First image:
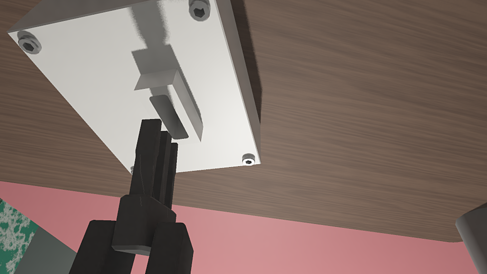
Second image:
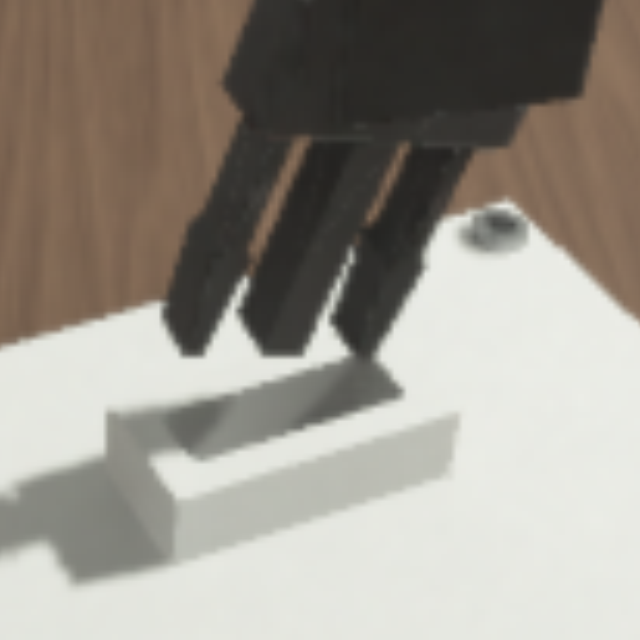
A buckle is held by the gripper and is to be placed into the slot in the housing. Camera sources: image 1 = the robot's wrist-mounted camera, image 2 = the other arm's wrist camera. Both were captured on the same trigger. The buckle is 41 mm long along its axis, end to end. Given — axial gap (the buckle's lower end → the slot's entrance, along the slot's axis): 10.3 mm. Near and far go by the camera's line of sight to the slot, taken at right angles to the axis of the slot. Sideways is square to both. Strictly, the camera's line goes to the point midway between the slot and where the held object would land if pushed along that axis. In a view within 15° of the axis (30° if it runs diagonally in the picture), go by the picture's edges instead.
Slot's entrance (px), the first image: (170, 119)
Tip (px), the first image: (161, 133)
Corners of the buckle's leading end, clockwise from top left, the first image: (141, 119), (159, 118), (178, 144), (162, 145)
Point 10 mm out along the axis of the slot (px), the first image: (165, 137)
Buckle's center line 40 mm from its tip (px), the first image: (145, 251)
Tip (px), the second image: (267, 338)
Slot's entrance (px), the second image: (283, 405)
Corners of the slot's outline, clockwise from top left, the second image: (157, 415), (369, 350), (409, 396), (193, 464)
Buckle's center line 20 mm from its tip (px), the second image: (340, 172)
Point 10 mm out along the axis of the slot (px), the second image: (293, 332)
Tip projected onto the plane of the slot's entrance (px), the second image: (257, 413)
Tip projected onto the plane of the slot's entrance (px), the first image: (167, 113)
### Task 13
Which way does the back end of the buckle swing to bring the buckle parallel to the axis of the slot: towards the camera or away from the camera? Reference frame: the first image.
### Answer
Towards
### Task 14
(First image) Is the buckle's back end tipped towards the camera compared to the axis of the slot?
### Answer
No
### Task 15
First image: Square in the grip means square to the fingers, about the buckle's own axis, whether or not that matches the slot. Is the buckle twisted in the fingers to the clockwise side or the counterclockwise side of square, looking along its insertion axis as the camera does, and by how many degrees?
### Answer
the counterclockwise side, 5 degrees
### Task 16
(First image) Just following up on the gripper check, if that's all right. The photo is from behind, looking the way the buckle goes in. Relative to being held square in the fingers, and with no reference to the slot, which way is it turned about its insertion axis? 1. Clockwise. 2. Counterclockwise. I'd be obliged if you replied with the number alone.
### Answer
2
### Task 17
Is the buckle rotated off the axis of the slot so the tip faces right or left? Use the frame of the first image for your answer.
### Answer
Left
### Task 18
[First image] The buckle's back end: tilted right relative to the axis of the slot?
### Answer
Yes
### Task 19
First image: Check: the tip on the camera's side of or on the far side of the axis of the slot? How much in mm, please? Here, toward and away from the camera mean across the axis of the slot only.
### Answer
Camera's side, 2.5 mm
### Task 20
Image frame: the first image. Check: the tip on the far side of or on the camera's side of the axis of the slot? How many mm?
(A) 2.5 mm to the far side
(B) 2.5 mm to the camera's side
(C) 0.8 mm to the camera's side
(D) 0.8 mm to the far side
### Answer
B
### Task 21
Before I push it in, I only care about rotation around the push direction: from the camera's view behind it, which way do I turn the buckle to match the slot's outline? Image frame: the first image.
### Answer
Counterclockwise
